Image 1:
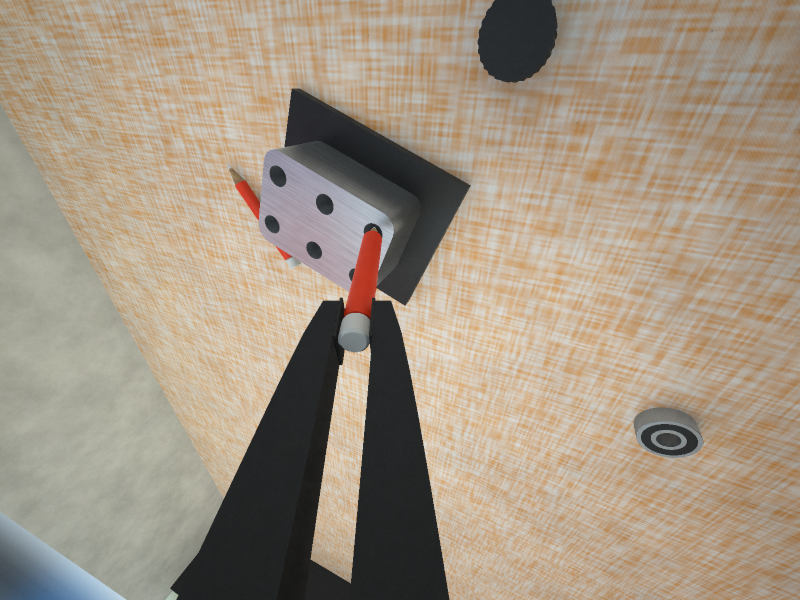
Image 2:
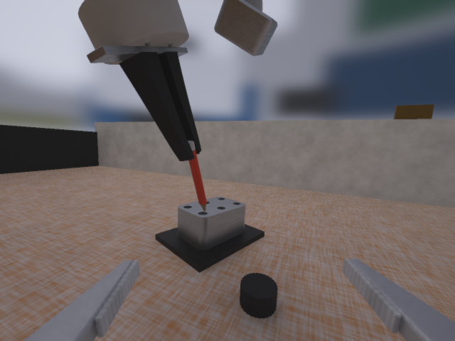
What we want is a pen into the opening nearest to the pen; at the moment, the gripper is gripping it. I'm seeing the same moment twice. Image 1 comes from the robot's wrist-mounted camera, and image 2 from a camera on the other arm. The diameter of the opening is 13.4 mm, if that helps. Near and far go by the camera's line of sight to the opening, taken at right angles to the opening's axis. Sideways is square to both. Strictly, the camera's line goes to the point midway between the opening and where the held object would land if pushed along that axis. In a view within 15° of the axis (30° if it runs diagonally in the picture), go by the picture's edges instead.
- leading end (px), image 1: (374, 227)
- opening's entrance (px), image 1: (373, 233)
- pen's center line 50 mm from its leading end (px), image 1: (367, 265)
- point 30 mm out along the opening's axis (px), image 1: (348, 251)
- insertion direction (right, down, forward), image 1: [0.40, -0.51, 0.77]
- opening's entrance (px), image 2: (202, 213)
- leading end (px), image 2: (205, 212)
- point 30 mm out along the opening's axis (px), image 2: (203, 192)
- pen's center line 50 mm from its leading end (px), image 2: (198, 183)
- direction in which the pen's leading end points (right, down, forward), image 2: [0.12, 0.87, 0.48]
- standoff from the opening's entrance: 3 mm
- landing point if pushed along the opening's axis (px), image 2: (205, 214)
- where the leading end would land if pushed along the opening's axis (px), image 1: (376, 226)
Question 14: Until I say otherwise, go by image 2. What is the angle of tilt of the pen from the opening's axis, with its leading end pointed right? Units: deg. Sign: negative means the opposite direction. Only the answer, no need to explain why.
11
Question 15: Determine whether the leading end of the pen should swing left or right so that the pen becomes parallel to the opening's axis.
left
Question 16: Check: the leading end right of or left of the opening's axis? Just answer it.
right
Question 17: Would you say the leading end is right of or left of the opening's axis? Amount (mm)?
right, 3 mm
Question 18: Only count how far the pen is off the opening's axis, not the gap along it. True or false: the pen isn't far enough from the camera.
True
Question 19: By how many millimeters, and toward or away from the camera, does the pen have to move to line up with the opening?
5 mm away from the camera.
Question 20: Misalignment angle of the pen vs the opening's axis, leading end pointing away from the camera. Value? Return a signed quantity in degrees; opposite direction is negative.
21
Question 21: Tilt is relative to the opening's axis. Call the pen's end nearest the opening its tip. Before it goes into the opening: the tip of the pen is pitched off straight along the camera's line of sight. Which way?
Away from the lens
